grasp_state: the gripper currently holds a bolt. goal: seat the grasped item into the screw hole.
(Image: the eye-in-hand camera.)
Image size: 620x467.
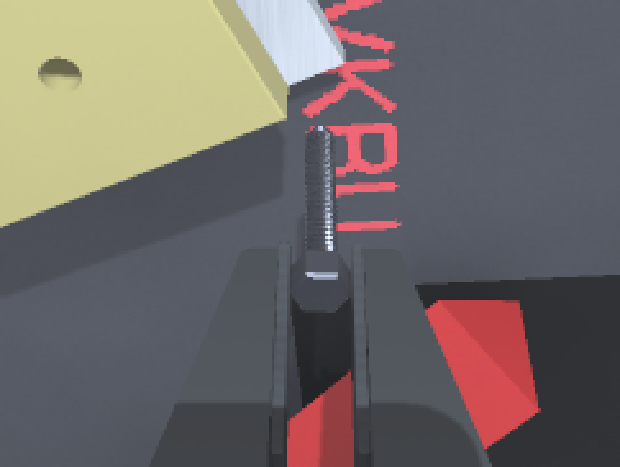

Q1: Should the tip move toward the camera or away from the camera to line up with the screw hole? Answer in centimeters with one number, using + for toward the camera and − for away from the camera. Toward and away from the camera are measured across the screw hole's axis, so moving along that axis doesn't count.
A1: 0.2

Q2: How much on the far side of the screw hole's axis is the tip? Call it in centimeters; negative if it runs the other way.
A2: 0.2

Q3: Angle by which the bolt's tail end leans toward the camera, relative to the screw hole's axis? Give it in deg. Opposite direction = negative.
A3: 0

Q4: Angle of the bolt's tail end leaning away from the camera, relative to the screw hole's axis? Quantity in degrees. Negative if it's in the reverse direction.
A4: 0

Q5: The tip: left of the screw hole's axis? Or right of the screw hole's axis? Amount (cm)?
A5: 3.5 cm right

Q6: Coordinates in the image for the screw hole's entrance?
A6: (60, 75)

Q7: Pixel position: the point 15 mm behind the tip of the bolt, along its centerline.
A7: (320, 216)

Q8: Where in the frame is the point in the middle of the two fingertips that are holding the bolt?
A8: (320, 273)

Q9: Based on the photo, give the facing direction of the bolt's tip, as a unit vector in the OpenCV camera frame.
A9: [0.00, -0.58, 0.81]

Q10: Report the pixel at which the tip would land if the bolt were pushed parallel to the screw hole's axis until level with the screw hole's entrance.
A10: (320, 125)
